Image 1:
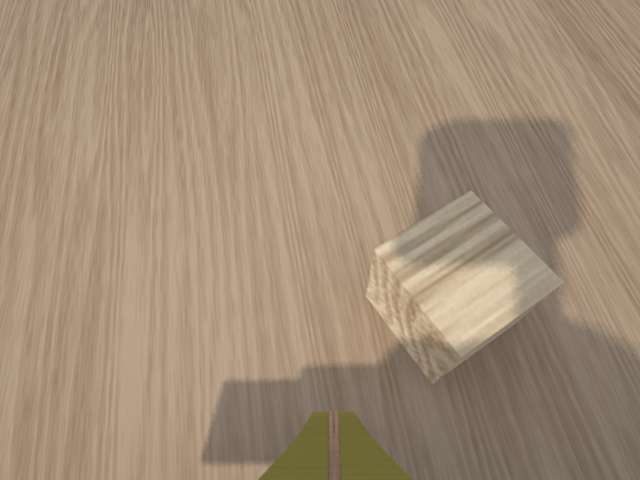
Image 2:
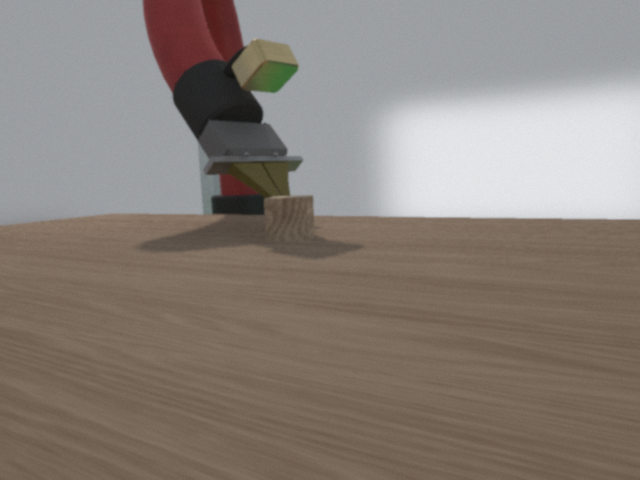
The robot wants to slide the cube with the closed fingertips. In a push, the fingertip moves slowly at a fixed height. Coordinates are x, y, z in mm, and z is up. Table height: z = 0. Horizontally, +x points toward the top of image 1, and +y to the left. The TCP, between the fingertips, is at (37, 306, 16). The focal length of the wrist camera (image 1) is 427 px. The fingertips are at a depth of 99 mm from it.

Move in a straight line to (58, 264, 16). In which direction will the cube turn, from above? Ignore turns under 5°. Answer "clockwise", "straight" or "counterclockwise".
counterclockwise

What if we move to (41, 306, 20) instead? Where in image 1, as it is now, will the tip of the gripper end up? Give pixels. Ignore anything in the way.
(333, 396)

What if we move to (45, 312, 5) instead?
(309, 389)

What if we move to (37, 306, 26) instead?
(333, 413)

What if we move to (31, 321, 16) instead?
(268, 445)
